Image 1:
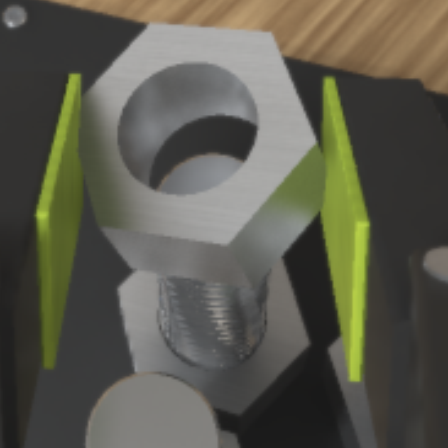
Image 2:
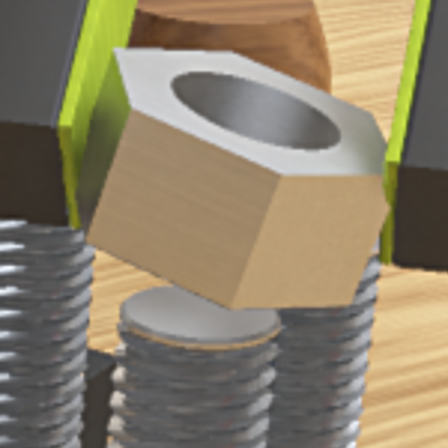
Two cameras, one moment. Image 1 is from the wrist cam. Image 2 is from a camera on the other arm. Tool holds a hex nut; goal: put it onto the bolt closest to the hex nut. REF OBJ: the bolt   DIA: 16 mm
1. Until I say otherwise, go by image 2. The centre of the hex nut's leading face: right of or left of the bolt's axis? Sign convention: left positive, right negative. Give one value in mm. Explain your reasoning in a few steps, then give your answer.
Bottom at (206, 242), bolt at (200, 310)
Gap along the axis ≈ 7.3 mm
Pushed straight on, it lands at (198, 315)
Its miss has a component of 0.7 px left
Scale that way ≈ 10.59 px/mm
Offset = 0.7 / 10.59 = 0.1 mm
So: 0.1
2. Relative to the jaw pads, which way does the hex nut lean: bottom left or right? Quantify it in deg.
14° left
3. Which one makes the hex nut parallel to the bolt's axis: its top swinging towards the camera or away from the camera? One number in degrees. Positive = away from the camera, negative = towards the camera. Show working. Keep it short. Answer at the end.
If it were straight, the hex nut would be seen about 71° from end-on
It's seen about 69° from end-on
Its top leans 71 - 69 = 2° towards the camera, so its bottom points away from the camera
So: 2
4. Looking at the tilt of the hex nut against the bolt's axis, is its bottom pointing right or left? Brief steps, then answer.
Bottom at (206, 242)
10 mm back along its center line: (242, 146)
If it were straight, that would be at (216, 139)
The difference has a component of 26.1 px right
At about 10.98 px/mm, that's 26.1 / 10.98 = 2.4 mm
Its top leans asin(2.4 / 10) = 14° that way, so its bottom points left
So: Left
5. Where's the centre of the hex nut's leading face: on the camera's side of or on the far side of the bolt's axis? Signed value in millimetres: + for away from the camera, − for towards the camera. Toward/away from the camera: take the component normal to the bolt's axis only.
-1.3
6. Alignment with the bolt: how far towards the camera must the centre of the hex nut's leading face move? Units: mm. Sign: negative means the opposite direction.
-1.3
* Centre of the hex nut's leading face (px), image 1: (214, 176)
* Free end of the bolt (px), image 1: (214, 209)
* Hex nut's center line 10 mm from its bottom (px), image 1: (194, 140)
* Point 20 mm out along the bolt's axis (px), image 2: (220, 107)
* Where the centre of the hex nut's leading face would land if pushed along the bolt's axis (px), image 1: (214, 200)
